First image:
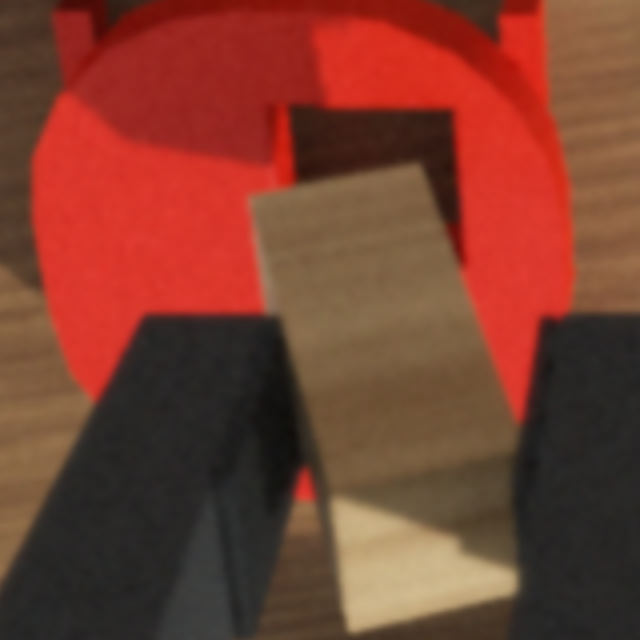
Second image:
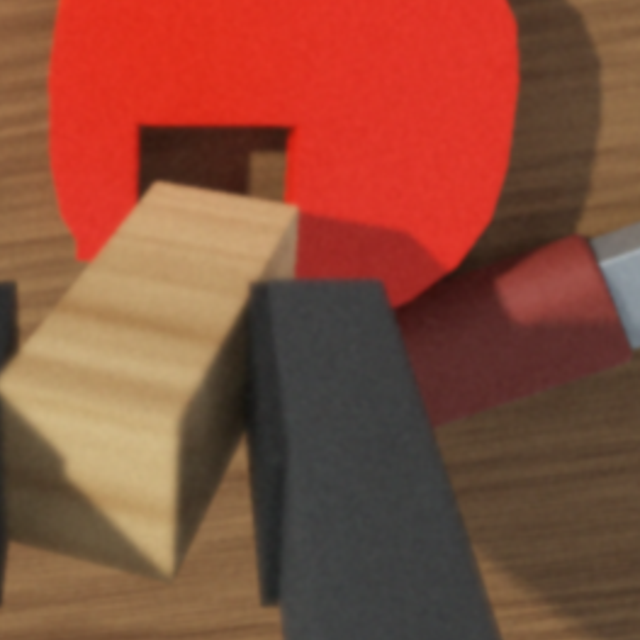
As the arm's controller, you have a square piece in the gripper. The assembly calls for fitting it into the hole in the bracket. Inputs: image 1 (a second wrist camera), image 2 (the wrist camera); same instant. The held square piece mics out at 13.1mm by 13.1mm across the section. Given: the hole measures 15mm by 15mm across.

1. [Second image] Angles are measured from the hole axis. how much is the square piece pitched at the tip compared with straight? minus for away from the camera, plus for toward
-9°
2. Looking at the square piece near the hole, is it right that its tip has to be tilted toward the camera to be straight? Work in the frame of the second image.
Yes
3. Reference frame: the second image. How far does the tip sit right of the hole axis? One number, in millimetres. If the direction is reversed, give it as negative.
0
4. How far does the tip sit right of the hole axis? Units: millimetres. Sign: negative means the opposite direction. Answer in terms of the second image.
0
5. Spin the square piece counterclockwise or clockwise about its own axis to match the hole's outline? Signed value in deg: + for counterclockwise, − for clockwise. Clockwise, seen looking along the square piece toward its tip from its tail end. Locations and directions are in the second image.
-1
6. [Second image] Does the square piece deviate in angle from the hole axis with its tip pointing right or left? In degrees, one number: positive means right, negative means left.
19
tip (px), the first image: (342, 246)
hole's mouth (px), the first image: (367, 187)
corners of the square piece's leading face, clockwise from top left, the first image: (247, 195), (419, 163), (431, 295), (267, 328)
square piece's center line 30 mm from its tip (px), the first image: (426, 505)
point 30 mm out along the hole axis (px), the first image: (300, 403)
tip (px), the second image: (223, 260)
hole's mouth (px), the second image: (215, 194)
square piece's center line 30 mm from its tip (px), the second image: (103, 452)
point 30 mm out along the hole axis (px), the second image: (232, 406)
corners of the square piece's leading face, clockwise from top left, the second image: (156, 181), (298, 206), (290, 338), (153, 310)
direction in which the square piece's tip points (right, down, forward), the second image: [0.33, -0.29, 0.90]
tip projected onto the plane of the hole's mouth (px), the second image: (218, 199)
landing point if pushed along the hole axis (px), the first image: (362, 182)
